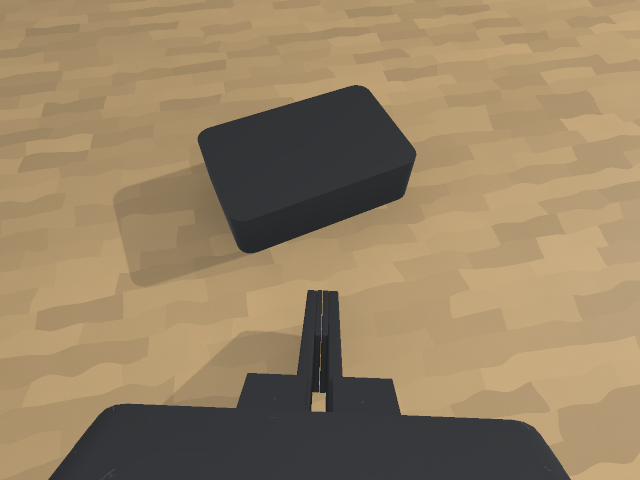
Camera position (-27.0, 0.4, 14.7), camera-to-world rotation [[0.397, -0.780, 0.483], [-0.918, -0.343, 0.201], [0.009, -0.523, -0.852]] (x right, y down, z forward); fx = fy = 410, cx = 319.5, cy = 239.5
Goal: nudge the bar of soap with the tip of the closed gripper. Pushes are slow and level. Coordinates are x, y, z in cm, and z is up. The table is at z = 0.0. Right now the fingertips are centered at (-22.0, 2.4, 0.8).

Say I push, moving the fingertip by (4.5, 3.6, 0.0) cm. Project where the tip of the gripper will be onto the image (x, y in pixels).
(286, 192)

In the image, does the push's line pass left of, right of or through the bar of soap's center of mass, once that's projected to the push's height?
Left of it

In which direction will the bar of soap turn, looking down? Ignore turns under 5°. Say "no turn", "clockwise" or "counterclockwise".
clockwise
